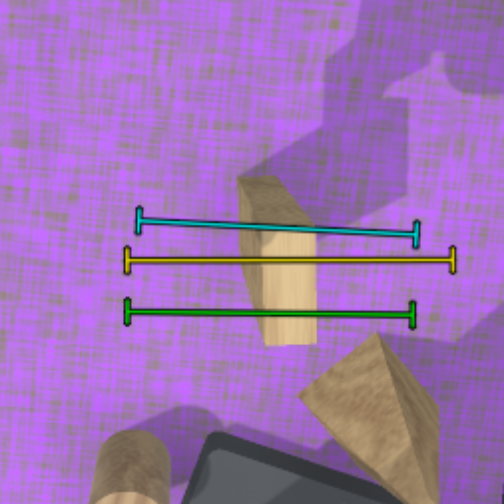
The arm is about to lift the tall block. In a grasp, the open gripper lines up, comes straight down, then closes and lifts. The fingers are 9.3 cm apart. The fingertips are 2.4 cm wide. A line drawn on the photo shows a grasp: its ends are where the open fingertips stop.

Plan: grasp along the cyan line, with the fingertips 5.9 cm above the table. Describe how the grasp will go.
It's held firmly, and lifts cleanly.
